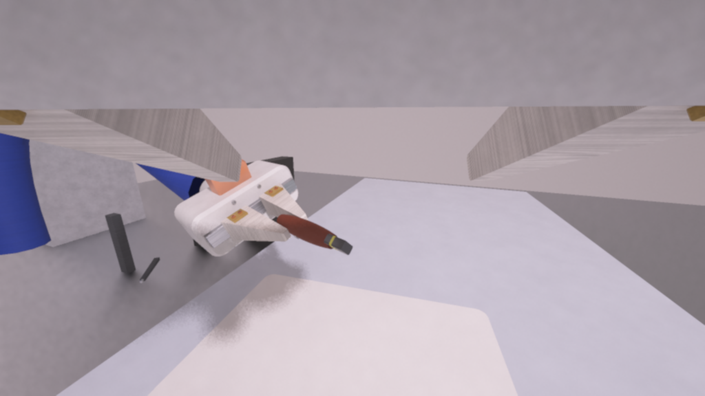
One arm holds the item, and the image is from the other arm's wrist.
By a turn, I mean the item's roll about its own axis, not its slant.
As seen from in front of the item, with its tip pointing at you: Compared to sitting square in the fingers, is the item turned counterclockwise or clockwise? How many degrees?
24 degrees counterclockwise

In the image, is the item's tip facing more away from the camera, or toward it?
Toward
